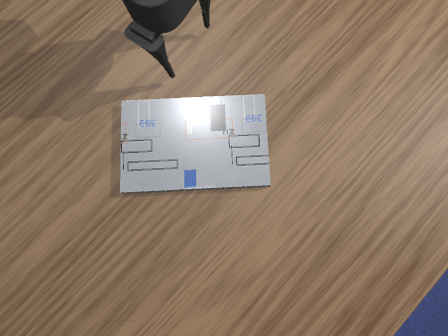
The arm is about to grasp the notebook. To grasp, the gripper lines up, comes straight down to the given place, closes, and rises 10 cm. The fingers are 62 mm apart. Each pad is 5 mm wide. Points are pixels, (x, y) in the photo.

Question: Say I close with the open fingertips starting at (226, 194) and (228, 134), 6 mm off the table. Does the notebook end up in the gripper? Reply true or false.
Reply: false
